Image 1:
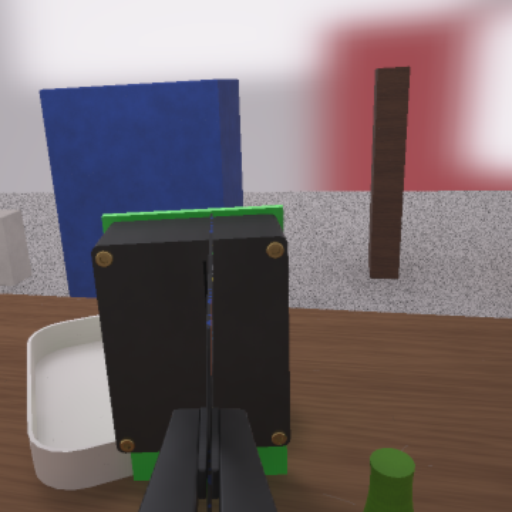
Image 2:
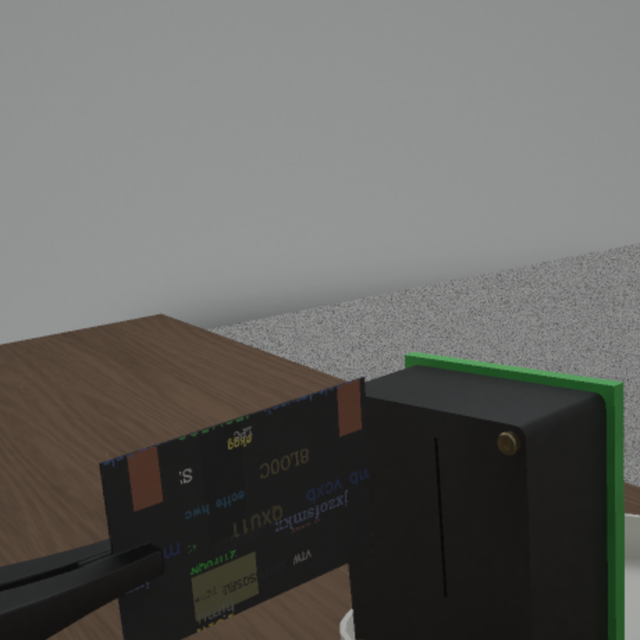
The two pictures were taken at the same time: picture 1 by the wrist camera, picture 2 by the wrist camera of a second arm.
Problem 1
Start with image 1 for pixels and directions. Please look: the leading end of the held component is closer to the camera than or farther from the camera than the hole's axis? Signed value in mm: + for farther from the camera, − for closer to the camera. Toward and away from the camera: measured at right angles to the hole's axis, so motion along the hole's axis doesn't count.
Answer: -28

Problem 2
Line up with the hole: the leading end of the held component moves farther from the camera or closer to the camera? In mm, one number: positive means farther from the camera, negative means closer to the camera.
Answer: 28

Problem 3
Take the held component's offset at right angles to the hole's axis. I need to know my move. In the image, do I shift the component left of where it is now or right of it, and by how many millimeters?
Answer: Left of it, 1 mm

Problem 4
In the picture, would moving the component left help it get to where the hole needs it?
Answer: Yes

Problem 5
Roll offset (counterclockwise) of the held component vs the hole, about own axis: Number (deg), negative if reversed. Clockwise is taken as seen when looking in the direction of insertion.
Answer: -3

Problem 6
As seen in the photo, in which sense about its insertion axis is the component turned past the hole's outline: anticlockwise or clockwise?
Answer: clockwise
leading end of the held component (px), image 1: [211, 288]
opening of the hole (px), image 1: [208, 321]
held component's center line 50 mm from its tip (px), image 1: [210, 360]
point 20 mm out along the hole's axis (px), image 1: [207, 343]
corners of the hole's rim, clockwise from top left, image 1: [203, 263], [206, 263], [213, 375], [210, 375]
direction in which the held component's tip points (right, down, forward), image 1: [0.00, -0.30, 0.95]
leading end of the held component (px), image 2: [368, 466]
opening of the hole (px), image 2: [440, 519]
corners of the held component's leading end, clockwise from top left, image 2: [363, 381], [365, 381], [372, 547], [370, 546]
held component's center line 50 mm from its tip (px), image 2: [231, 520]
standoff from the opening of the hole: 32 mm
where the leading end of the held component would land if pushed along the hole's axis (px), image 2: [443, 437]
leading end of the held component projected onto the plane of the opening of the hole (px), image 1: [212, 258]

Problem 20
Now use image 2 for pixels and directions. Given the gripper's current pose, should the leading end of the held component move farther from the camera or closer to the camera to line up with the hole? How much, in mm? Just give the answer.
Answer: farther, 16 mm
